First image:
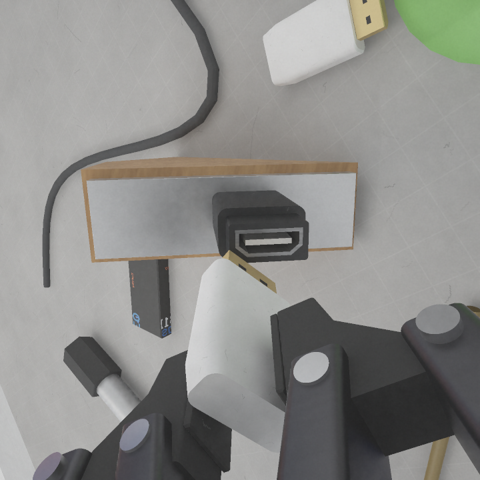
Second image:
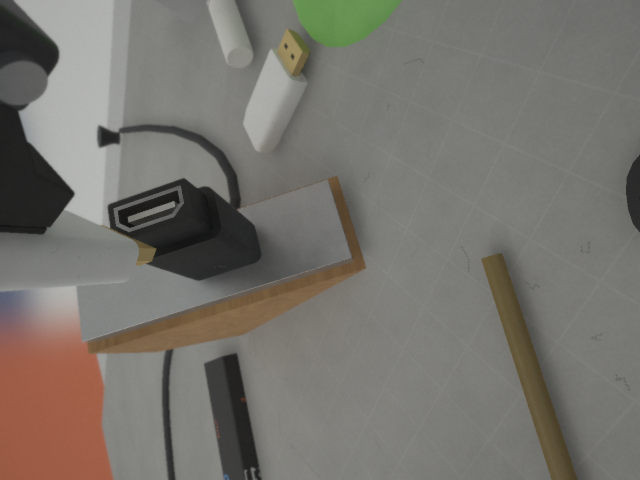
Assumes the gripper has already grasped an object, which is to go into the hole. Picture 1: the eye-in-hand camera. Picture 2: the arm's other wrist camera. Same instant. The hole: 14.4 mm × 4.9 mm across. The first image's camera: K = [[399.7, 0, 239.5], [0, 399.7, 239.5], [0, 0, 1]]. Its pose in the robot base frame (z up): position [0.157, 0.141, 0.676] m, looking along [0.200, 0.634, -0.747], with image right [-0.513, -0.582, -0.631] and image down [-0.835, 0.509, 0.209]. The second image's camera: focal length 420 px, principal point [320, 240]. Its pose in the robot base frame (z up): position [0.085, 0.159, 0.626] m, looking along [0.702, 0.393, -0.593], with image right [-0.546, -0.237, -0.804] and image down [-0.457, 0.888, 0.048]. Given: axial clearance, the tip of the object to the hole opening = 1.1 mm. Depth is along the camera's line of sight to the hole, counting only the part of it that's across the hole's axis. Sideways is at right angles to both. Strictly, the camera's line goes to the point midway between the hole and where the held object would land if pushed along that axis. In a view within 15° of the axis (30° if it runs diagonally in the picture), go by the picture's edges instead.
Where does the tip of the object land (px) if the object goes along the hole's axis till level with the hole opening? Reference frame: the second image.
[129, 248]
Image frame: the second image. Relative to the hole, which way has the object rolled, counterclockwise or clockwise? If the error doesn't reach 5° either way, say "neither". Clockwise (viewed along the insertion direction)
Clockwise
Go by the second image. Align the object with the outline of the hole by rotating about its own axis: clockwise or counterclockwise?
Counterclockwise
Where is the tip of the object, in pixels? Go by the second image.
[126, 246]
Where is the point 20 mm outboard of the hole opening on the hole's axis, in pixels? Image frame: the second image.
[82, 174]
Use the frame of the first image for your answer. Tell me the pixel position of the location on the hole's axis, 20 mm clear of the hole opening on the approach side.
[288, 269]
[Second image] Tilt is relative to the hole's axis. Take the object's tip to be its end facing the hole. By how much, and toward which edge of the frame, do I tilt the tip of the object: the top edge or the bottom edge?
12° toward the bottom edge
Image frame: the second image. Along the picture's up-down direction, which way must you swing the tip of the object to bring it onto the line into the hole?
Downward
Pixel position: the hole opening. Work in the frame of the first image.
[269, 242]
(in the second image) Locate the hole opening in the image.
[149, 210]
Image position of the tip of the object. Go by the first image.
[246, 272]
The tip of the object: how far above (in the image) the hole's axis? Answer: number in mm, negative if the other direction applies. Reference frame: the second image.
-8.9
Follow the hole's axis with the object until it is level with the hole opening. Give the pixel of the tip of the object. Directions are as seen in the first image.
[246, 271]
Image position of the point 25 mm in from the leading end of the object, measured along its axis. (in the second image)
[13, 242]
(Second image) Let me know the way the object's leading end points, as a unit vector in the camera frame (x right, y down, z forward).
[0.25, 0.05, 0.97]
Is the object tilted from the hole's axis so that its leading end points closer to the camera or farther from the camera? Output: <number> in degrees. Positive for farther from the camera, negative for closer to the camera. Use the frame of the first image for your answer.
-6
